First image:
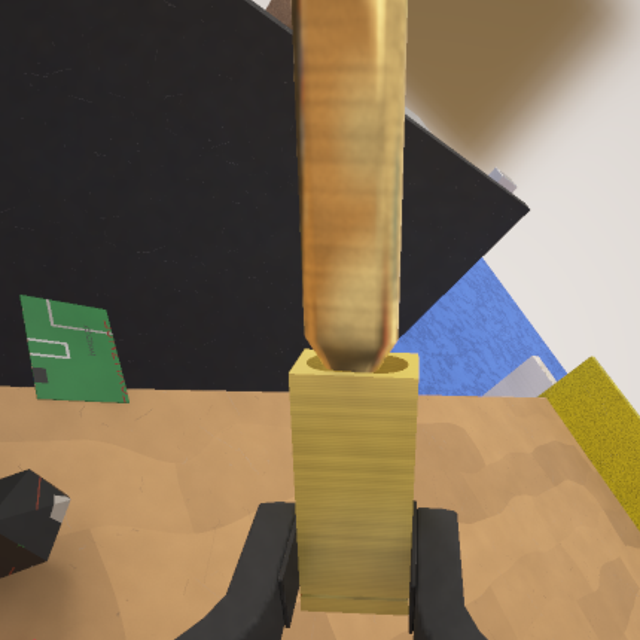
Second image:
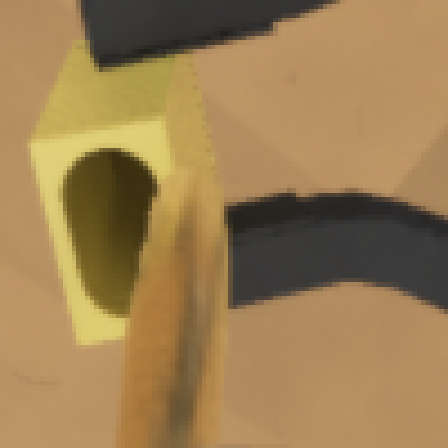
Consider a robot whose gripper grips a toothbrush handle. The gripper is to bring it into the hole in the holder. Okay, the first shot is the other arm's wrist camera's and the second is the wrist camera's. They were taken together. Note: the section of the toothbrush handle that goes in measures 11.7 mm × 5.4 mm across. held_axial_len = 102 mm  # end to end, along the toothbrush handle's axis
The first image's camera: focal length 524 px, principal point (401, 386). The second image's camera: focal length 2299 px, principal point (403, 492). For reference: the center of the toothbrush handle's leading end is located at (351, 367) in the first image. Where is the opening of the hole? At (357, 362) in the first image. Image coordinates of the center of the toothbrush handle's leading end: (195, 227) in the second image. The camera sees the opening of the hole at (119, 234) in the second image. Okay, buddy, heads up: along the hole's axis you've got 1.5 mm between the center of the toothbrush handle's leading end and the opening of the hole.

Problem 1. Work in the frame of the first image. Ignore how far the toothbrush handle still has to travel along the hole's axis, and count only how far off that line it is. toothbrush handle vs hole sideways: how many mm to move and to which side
0.8 mm, right
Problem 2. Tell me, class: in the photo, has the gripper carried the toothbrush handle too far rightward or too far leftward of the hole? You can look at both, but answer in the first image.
It has carried it too far leftward.
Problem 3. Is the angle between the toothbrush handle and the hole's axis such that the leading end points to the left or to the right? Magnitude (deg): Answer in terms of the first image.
0°
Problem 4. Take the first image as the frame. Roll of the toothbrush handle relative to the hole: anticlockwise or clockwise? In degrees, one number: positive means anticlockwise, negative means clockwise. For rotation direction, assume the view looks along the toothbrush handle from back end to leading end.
-7
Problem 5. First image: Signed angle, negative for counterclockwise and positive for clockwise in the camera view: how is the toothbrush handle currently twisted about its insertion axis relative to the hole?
7°
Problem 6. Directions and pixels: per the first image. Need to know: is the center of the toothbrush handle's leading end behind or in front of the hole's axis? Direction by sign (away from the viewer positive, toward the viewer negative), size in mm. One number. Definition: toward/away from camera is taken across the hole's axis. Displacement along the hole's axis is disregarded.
-6.0
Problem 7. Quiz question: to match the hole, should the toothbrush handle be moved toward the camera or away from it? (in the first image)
Away from it
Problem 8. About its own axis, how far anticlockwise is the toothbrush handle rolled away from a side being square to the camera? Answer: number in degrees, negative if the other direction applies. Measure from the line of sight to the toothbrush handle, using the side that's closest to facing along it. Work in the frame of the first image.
-14
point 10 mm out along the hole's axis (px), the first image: (357, 290)
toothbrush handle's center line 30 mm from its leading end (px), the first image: (350, 96)
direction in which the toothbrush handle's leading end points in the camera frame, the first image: [-0.03, 0.93, 0.37]
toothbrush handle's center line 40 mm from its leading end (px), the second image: (169, 406)
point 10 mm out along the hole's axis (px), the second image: (110, 272)
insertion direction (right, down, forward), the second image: [-0.04, -0.38, 0.92]
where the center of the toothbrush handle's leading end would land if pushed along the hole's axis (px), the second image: (195, 222)
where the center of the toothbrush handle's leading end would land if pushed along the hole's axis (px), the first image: (351, 378)
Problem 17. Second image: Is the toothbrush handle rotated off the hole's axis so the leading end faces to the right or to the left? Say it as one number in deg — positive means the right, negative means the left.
0
